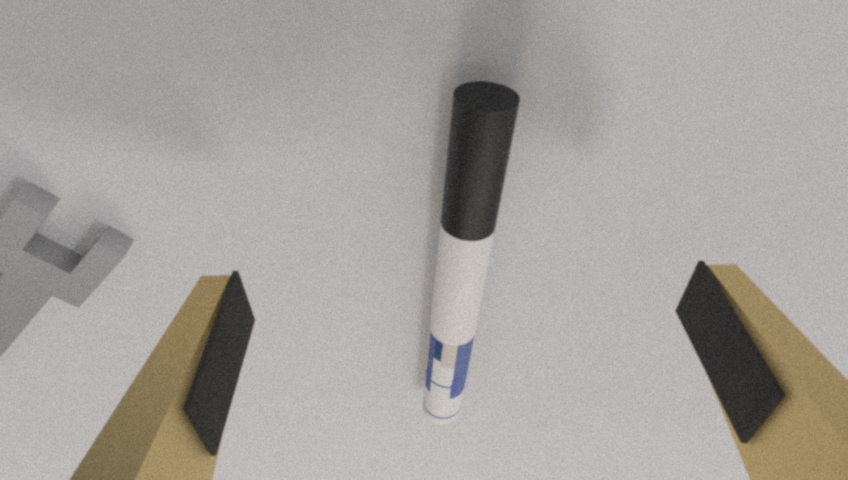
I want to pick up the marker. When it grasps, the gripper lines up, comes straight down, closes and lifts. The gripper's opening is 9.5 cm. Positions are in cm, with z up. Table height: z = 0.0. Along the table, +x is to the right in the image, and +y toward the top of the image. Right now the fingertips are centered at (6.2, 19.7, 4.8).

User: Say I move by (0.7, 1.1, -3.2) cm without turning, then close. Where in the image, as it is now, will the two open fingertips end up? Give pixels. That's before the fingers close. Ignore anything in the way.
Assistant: (296, 168) and (677, 160)

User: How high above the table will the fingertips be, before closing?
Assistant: 1.6 cm

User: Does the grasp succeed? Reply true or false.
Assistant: false

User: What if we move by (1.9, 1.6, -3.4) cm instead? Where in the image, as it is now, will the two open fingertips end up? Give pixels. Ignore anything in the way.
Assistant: (343, 147) and (728, 139)

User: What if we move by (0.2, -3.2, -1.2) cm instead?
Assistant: (293, 341) and (638, 333)

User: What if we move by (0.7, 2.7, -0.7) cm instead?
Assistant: (258, 170) and (752, 161)
